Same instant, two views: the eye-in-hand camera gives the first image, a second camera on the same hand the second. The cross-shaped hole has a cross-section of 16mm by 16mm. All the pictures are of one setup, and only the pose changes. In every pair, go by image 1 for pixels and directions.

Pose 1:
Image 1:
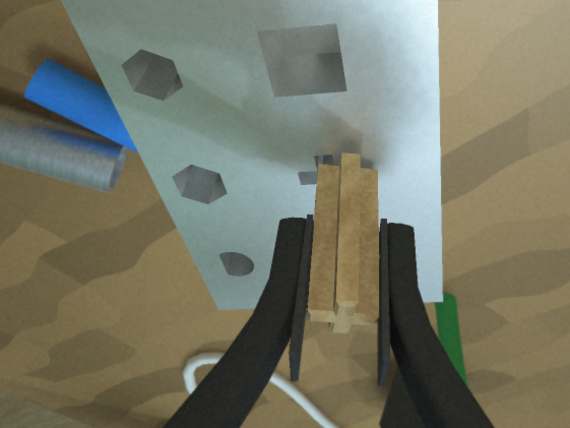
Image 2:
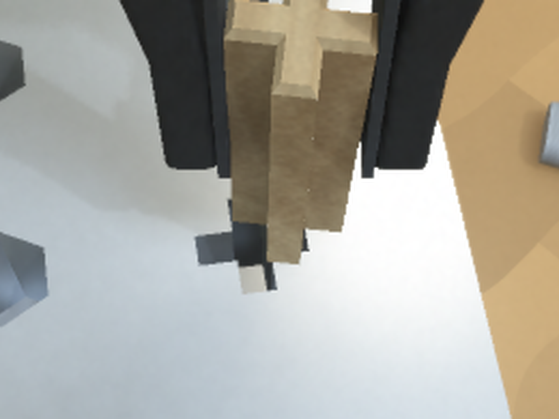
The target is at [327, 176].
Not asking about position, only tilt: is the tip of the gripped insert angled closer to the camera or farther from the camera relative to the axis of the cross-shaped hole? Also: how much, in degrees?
8° closer
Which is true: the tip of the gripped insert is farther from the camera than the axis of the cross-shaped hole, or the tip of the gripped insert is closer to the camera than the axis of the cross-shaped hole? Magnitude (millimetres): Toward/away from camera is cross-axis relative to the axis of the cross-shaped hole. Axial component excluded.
4.3 mm closer
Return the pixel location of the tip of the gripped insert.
[347, 169]
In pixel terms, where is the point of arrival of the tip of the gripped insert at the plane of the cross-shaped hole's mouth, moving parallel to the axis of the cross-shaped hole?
[347, 167]
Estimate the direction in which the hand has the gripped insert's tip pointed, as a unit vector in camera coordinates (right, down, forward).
[0.02, -0.75, 0.66]

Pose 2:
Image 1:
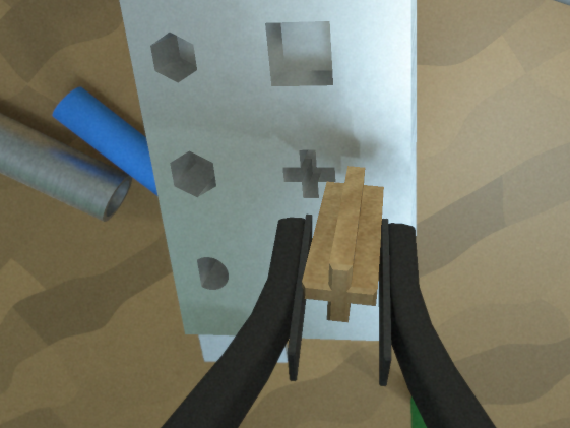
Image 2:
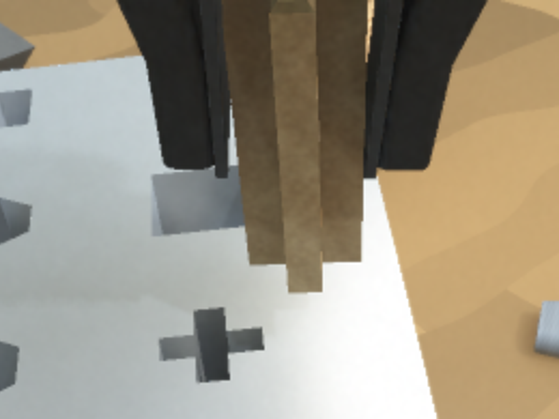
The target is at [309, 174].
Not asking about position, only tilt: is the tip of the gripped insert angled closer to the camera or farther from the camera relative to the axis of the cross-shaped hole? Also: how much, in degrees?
6° closer
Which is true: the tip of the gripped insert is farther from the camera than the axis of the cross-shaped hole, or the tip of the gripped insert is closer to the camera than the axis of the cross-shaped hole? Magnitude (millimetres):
6.1 mm closer
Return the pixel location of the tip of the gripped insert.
[355, 189]
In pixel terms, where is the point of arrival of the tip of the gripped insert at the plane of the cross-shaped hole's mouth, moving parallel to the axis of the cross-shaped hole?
[358, 170]
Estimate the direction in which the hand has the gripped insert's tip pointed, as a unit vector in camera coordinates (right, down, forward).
[0.09, -0.46, 0.88]

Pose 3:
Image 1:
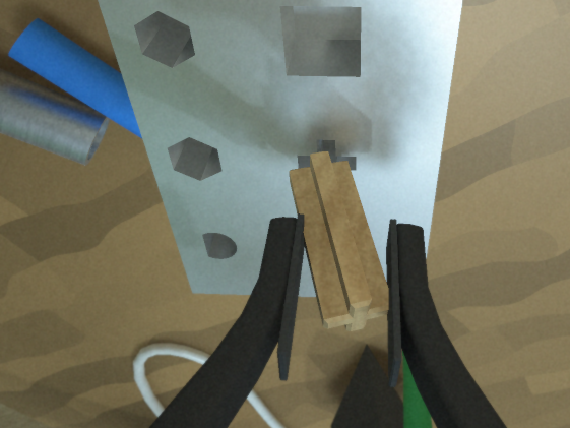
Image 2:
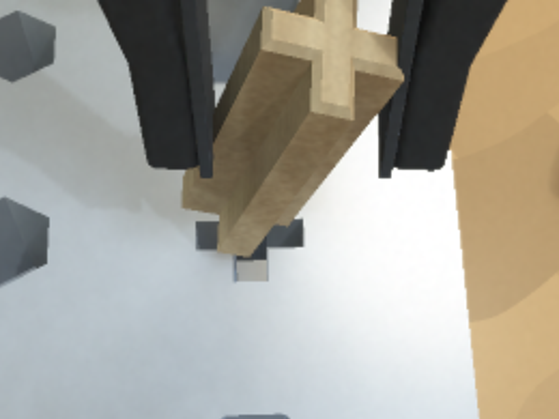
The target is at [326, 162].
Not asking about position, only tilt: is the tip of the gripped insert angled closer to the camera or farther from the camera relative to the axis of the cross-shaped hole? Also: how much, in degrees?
11° closer
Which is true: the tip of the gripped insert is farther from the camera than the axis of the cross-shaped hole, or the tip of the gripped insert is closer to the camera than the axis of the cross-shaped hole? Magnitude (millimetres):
1.7 mm closer
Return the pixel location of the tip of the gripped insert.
[317, 168]
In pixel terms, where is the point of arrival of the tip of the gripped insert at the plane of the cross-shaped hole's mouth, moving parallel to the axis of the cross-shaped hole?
[319, 157]
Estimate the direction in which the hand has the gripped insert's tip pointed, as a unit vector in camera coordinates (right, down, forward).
[-0.25, -0.77, 0.58]

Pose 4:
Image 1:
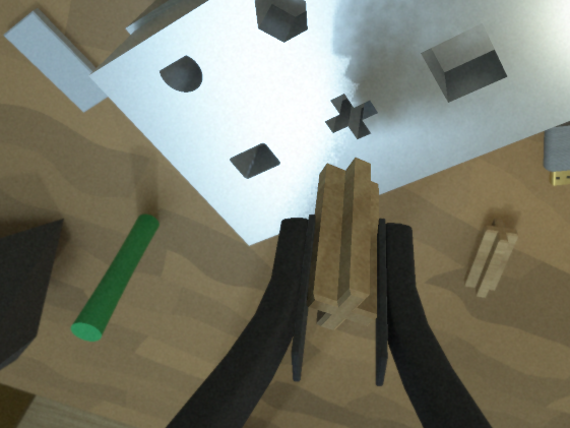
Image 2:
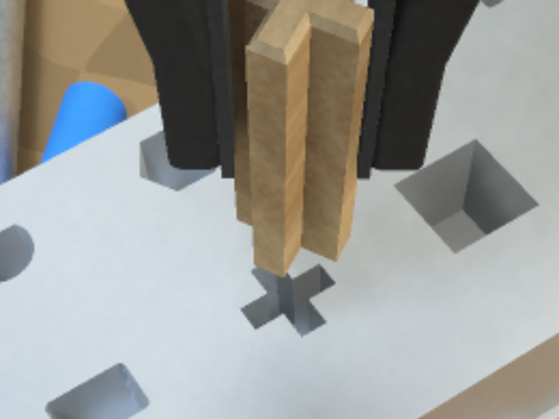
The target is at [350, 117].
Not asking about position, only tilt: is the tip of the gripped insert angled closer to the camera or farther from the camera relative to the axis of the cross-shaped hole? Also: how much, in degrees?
4° closer
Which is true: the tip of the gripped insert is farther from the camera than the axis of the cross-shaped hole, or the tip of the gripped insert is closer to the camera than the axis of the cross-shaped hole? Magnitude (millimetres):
4.6 mm farther
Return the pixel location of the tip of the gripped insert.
[349, 176]
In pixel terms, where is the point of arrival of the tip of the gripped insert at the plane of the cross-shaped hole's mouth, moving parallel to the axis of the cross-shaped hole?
[355, 130]
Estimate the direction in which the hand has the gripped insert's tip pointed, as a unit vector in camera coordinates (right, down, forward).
[0.04, -0.65, 0.76]

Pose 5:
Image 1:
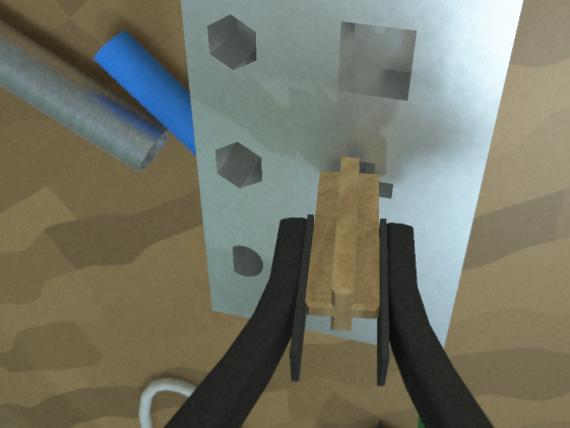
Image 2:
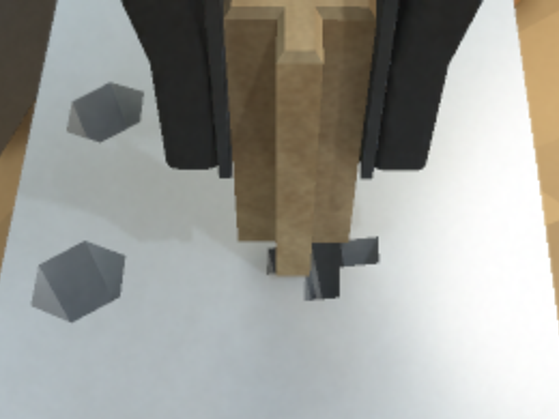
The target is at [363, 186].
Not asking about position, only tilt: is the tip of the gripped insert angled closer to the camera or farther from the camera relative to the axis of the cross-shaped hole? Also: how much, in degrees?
8° closer
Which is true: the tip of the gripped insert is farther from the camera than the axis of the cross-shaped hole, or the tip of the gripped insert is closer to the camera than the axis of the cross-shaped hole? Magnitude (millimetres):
2.7 mm closer
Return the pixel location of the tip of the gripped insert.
[349, 176]
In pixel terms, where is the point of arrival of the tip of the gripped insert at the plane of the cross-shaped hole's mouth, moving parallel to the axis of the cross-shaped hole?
[350, 173]
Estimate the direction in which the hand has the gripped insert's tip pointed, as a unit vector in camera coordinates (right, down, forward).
[0.04, -0.65, 0.76]
